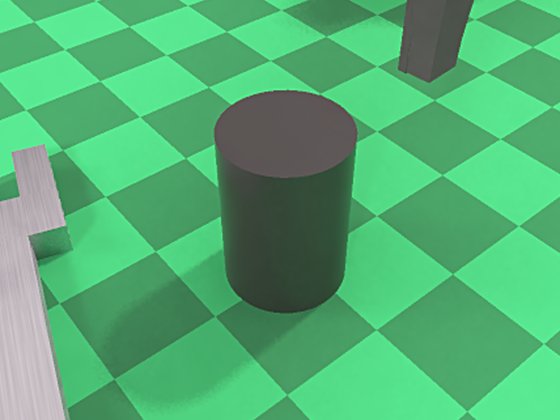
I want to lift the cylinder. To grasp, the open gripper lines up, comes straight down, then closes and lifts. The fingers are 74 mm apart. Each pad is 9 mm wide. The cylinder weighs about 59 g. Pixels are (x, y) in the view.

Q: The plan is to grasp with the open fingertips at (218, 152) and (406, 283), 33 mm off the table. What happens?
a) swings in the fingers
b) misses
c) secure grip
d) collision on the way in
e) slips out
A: c
